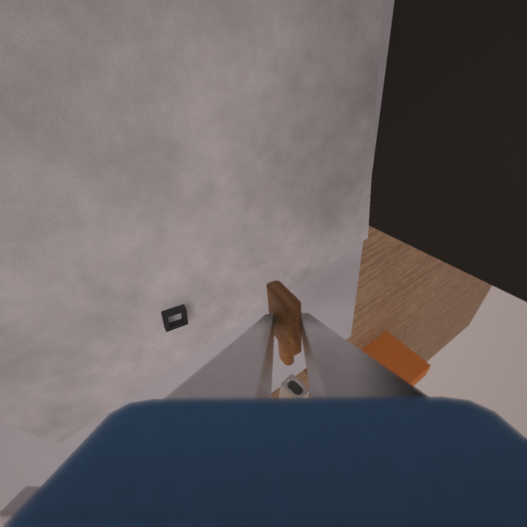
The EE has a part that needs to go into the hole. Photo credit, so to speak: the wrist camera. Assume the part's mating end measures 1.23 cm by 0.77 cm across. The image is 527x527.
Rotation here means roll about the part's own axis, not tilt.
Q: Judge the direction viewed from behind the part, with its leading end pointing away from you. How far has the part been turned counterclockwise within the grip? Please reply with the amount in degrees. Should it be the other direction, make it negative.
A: 29

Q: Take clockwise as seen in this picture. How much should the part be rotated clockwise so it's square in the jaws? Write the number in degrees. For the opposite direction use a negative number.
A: 29

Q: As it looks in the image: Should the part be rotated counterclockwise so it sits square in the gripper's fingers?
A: No
